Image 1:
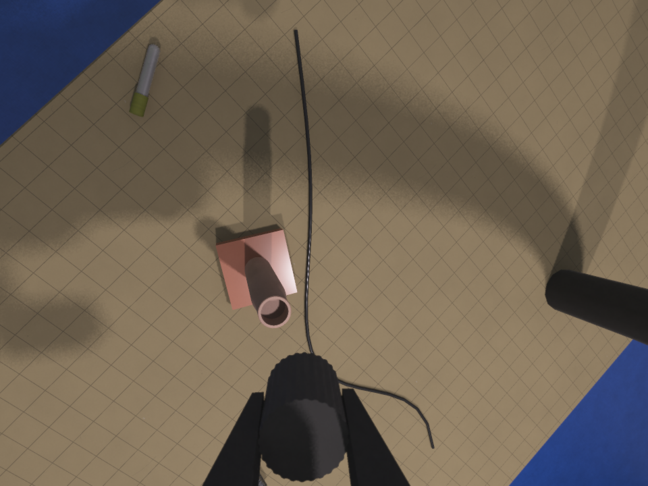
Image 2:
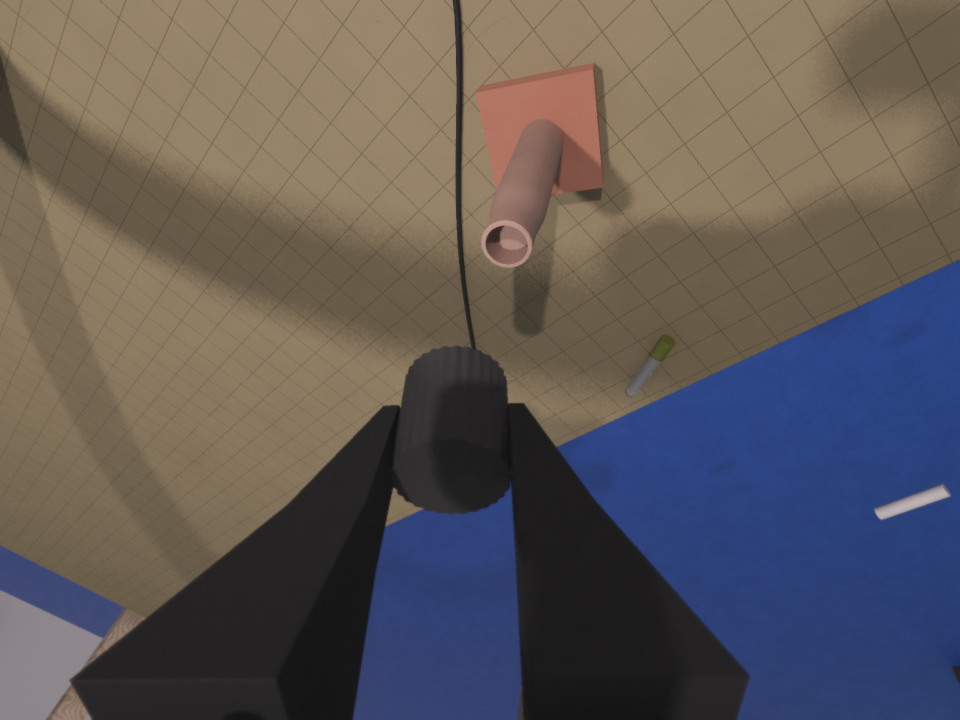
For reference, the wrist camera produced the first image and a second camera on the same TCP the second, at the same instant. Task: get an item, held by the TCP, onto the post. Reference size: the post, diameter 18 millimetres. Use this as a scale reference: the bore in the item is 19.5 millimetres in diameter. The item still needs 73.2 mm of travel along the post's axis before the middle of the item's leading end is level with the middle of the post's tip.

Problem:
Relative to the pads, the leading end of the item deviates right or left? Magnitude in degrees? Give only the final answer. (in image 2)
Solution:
0 degrees

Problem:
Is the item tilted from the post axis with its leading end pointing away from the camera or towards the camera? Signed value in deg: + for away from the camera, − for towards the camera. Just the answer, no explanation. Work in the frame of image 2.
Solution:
3

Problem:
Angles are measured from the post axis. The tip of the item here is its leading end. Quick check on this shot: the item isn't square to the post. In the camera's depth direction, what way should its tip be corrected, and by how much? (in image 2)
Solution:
Toward the camera, 3°

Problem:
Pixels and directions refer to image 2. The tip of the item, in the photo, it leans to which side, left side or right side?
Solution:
left

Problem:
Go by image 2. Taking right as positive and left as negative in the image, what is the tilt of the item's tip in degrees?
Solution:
-11°

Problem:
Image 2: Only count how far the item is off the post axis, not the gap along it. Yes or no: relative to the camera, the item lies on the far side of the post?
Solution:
No

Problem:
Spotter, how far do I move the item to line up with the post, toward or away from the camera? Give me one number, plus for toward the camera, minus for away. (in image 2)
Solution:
-1.4 mm

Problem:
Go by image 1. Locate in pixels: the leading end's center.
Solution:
[303, 385]

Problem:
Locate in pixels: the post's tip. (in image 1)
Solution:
[274, 312]

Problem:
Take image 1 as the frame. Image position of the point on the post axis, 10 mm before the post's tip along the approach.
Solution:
[277, 318]

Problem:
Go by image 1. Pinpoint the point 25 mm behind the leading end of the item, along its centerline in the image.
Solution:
[303, 434]

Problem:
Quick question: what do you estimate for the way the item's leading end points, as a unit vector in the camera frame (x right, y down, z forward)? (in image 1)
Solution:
[-0.07, -0.14, 0.99]

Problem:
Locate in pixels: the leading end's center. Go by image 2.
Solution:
[456, 385]

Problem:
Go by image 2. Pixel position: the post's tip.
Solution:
[506, 245]

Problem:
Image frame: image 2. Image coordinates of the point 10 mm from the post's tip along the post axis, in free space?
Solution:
[501, 259]

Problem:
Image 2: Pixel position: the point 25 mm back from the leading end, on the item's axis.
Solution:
[451, 468]

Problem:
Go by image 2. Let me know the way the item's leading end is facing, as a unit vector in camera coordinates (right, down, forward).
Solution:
[0.00, -0.65, 0.76]

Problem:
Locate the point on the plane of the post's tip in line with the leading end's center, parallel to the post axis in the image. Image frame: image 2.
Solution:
[505, 241]

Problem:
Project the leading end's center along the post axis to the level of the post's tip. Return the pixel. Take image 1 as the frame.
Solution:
[275, 315]
